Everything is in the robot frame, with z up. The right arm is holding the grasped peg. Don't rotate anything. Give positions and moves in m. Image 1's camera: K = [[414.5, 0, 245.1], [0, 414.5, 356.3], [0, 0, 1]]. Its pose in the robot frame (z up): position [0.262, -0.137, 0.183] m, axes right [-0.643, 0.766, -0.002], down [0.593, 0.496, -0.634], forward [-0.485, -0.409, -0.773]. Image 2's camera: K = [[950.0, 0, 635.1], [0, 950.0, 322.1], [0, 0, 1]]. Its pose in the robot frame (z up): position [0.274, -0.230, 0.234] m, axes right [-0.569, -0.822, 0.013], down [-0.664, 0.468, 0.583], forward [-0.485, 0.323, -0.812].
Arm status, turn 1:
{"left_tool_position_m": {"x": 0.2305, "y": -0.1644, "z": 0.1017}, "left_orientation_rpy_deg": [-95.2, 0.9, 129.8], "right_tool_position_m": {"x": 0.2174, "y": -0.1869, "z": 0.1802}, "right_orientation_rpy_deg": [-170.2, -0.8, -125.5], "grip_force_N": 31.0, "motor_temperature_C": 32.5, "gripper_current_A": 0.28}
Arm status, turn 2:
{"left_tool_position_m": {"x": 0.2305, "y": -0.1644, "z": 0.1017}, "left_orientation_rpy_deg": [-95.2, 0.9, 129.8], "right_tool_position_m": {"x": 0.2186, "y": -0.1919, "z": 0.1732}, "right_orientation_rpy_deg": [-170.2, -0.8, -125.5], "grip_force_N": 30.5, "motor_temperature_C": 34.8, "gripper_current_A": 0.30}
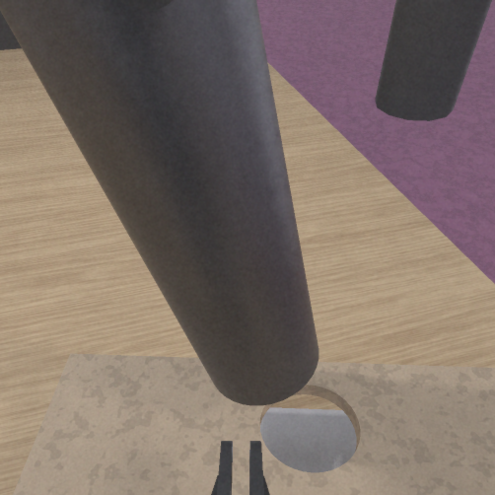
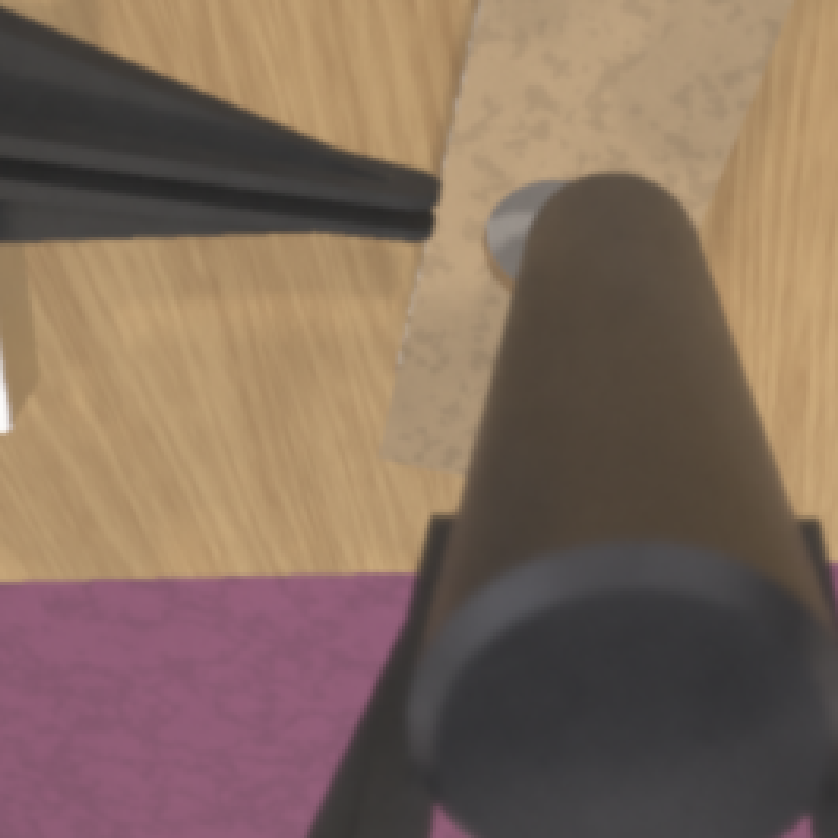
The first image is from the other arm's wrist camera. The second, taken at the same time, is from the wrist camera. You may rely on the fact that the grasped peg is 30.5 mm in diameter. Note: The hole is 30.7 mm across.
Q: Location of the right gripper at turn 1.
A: {"x": 0.2174, "y": -0.1869, "z": 0.1802}
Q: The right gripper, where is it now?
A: {"x": 0.2186, "y": -0.1919, "z": 0.1732}
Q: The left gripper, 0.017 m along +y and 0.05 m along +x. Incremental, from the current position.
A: {"x": 0.0500, "y": 0.0170, "z": 0.0000}
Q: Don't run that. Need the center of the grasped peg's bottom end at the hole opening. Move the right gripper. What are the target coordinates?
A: {"x": 0.2150, "y": -0.1761, "z": 0.1509}
